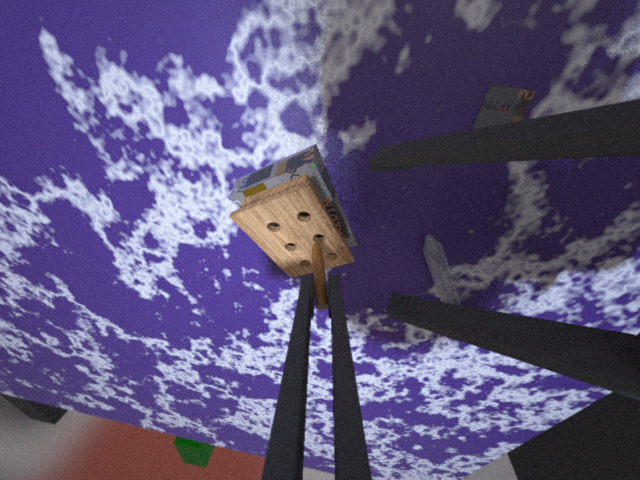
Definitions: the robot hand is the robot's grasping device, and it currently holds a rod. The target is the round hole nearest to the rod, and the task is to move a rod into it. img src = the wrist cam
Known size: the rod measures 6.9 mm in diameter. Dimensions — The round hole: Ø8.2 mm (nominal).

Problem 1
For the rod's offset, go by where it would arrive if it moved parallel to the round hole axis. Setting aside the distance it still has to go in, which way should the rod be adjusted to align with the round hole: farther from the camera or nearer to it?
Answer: Nearer
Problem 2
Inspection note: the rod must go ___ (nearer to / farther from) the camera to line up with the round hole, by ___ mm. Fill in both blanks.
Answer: Nearer to, 1.7 mm
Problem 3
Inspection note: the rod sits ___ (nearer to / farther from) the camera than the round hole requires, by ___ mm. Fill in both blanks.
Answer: Farther from, 1.7 mm
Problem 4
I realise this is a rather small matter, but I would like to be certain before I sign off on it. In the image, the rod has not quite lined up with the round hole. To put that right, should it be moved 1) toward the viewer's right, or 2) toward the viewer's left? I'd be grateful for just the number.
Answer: 1
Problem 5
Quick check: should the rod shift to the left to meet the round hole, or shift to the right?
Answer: It should shift to the right.
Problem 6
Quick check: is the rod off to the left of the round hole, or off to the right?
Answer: It's off to the left.
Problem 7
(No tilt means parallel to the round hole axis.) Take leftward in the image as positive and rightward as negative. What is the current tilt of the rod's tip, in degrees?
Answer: 5°
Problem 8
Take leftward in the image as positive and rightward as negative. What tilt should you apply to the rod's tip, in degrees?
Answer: -5°
